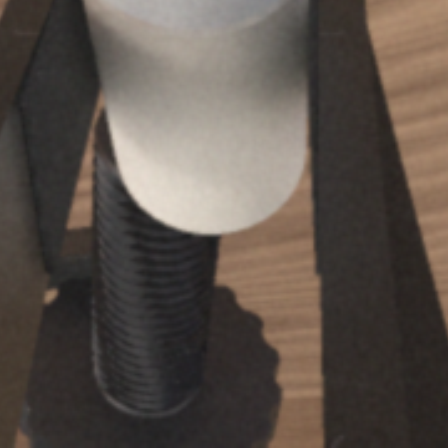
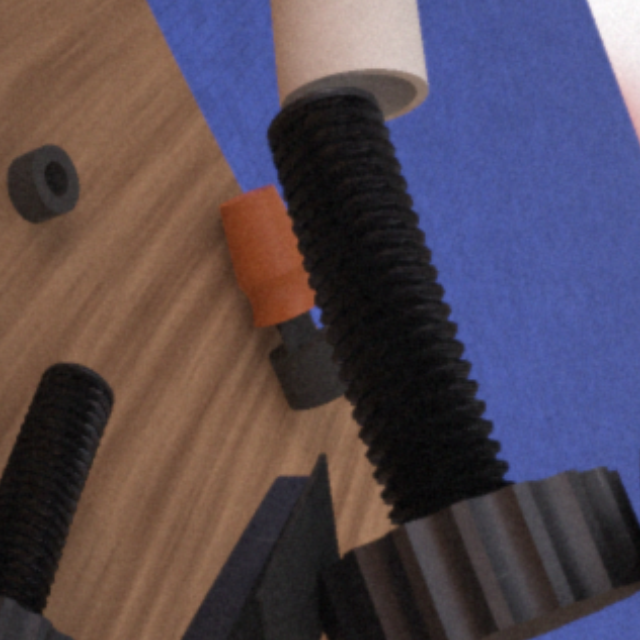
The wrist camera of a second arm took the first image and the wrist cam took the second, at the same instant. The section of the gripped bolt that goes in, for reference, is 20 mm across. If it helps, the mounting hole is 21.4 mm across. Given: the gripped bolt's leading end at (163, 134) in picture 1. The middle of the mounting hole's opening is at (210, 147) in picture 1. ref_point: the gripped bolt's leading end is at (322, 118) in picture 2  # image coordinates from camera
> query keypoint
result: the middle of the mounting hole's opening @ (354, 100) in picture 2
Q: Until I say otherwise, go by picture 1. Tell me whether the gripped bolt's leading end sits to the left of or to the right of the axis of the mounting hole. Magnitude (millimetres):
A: Left, 6.3 mm
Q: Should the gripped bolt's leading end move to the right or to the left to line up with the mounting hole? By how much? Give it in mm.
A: Right, 6.3 mm
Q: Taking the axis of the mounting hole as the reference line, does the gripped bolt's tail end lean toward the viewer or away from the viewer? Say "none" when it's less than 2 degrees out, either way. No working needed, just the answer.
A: Toward
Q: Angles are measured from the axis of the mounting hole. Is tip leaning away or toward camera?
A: away
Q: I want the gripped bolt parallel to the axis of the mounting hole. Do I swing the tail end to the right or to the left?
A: Right
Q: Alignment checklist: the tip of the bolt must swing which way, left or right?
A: left
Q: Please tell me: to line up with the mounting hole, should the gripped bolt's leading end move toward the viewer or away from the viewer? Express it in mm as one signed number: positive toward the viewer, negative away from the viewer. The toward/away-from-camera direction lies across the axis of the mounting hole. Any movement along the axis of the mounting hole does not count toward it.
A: 5.1
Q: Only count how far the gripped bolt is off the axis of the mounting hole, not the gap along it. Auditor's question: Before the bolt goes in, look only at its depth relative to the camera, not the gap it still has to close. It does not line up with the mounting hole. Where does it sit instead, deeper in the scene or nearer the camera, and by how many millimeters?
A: Deeper in the scene, 5.1 mm
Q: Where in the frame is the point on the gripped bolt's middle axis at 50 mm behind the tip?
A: (151, 313)
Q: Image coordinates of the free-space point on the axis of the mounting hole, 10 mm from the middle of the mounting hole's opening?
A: (213, 178)
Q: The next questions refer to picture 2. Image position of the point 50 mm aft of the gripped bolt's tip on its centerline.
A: (415, 400)
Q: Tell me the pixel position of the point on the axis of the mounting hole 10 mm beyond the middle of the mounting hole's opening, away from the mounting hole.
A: (362, 155)
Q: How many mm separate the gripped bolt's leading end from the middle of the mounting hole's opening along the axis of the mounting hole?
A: 4.7 mm
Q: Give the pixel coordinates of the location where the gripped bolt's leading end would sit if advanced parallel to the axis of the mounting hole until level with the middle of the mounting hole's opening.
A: (319, 92)
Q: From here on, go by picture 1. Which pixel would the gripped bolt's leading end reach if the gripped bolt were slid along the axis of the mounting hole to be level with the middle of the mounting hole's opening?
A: (161, 118)
